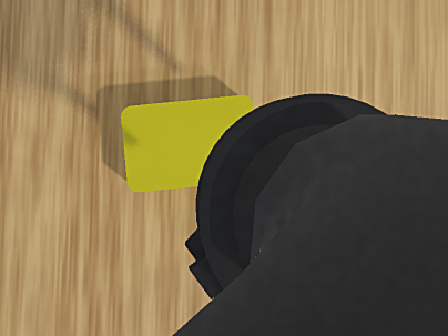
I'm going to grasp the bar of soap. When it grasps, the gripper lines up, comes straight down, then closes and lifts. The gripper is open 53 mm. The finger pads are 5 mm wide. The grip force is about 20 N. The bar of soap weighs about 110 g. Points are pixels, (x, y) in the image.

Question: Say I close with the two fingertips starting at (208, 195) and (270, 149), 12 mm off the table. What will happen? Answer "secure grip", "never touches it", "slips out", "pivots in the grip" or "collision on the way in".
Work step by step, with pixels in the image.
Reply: Way in: clear.
The fingers overlap it by 14 mm from their tips.
They meet a corner or a slope.
That's too steep for friction to hold.
Answer: slips out
